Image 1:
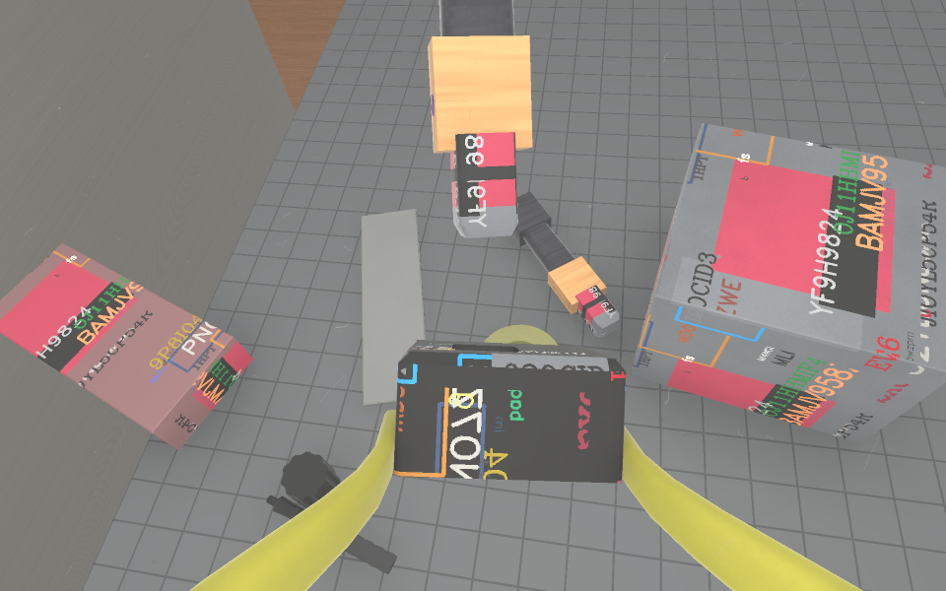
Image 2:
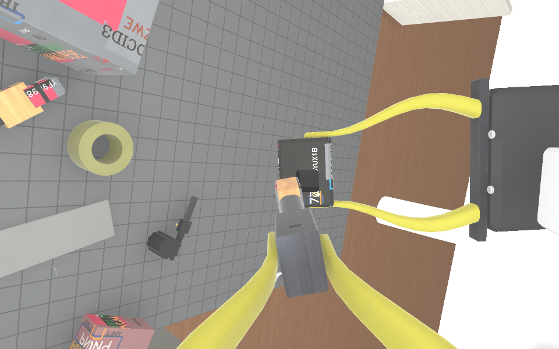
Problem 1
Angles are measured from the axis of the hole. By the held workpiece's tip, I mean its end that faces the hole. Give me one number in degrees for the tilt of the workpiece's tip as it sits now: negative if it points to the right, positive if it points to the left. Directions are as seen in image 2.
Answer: +11°
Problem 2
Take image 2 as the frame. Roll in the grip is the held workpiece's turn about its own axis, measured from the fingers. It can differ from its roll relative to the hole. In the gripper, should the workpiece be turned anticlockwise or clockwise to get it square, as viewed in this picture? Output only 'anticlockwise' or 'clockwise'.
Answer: clockwise
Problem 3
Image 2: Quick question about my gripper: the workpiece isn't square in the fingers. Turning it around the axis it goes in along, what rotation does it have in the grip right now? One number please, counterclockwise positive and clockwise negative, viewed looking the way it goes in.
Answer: 14°
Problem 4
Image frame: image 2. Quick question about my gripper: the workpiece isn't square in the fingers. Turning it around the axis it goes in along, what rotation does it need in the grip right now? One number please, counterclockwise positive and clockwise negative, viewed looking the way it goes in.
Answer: -14°
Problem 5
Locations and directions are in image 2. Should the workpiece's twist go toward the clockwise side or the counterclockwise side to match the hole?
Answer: clockwise
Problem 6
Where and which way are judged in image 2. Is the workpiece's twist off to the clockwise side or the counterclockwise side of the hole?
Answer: counterclockwise
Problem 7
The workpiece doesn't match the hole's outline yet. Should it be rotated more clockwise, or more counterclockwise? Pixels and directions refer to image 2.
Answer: It should be rotated more clockwise.
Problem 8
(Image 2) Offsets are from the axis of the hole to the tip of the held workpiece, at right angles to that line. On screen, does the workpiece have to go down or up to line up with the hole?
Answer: Up
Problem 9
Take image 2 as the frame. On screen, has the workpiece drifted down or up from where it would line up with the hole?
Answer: Down
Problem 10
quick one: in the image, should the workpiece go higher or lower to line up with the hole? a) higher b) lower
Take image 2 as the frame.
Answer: a
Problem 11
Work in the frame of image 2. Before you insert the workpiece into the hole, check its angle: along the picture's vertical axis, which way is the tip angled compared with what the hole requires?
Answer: Up
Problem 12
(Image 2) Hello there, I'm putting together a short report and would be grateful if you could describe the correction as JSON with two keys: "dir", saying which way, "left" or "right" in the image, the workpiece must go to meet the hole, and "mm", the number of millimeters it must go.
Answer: {"dir": "right", "mm": 8.3}
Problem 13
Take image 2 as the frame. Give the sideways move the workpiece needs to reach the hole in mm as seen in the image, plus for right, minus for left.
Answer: +8.3 mm
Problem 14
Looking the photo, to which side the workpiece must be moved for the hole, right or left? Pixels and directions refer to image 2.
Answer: Right
